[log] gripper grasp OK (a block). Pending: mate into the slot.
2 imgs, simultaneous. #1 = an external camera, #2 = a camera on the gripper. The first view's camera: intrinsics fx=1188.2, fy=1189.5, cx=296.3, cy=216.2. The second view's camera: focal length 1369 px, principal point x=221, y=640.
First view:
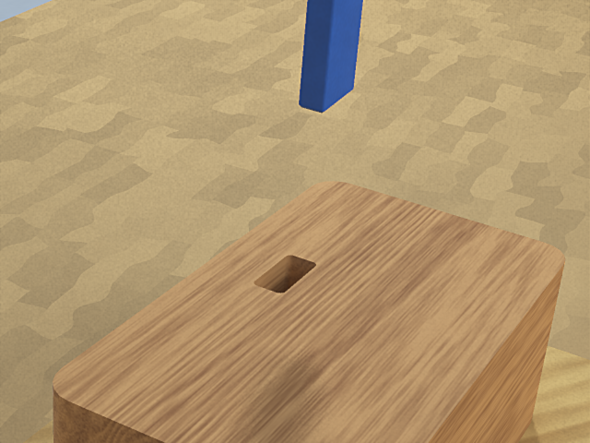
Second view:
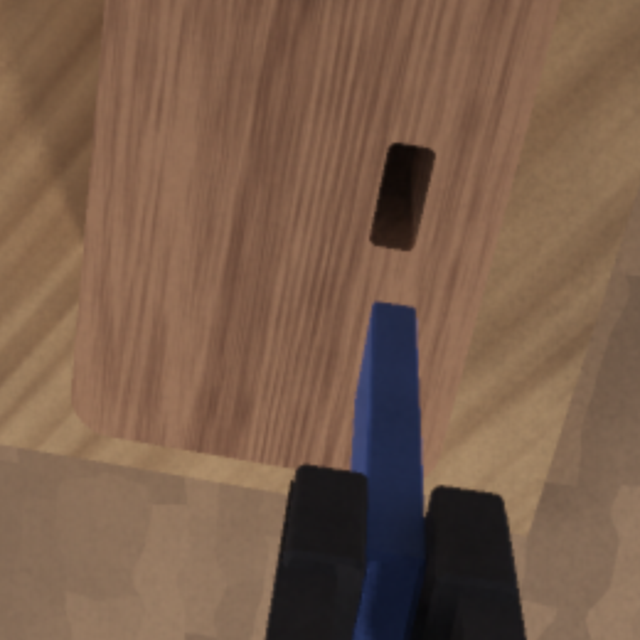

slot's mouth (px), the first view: x=285, y=273
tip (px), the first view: x=326, y=99
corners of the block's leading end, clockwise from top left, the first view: x=301, y=107, x=330, y=86, x=350, y=91, x=322, y=113
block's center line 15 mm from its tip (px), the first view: x=333, y=29
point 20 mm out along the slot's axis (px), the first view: x=293, y=187
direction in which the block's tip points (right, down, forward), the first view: [-0.08, 0.87, 0.49]
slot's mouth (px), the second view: x=401, y=198
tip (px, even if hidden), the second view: x=385, y=354
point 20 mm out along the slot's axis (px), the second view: x=403, y=241
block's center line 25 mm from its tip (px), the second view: x=383, y=426
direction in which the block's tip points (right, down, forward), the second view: [0.11, -0.53, 0.84]
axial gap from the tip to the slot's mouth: 36.2 mm
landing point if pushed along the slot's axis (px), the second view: x=384, y=262
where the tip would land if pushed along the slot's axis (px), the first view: x=310, y=255
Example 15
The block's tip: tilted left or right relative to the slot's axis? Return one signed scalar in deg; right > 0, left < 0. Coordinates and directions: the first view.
0
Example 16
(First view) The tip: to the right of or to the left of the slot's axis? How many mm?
5.0 mm right
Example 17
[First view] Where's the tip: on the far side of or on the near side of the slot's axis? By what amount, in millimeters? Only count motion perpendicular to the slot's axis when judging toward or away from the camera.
9.1 mm to the far side
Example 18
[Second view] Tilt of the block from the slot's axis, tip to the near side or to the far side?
far side
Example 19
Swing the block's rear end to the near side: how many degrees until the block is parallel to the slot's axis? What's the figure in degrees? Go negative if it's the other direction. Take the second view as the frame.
-3
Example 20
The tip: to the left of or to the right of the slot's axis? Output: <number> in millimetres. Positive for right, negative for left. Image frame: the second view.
-2.9
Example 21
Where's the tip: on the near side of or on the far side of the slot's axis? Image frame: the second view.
far side
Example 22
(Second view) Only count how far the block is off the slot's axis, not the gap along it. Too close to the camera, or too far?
Too far.
